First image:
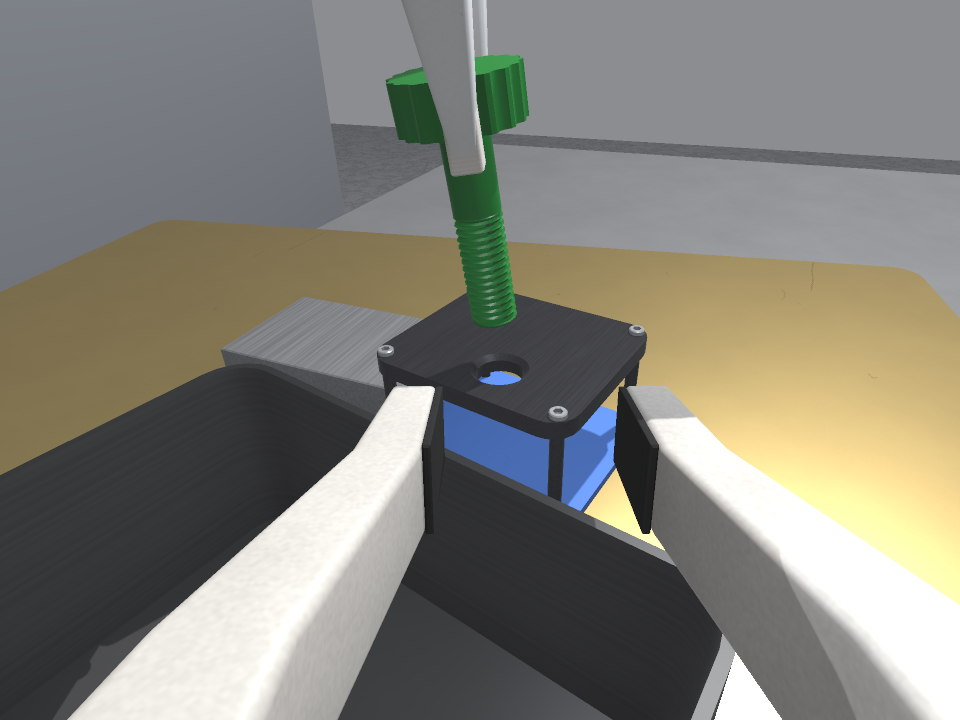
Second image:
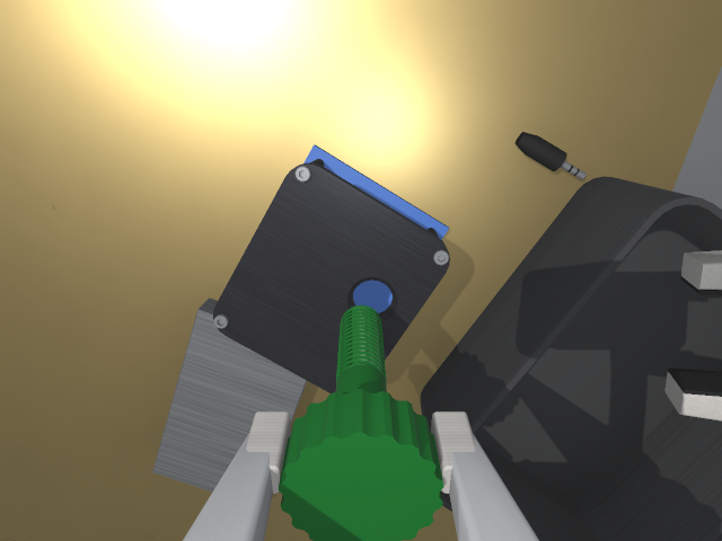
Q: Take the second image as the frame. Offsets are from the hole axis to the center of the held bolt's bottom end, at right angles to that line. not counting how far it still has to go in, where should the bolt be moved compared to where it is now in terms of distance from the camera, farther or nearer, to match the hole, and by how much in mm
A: nearer, 2.0 mm
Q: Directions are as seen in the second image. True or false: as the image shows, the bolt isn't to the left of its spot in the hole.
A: False
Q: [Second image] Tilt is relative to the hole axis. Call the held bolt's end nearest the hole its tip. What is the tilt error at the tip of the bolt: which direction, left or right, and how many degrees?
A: Left, 3°
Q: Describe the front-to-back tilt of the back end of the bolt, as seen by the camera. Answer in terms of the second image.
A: Leaning away from the camera
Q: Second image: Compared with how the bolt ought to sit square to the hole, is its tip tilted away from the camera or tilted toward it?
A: Toward it
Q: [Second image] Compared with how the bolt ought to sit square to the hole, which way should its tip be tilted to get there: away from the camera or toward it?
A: Away from the camera
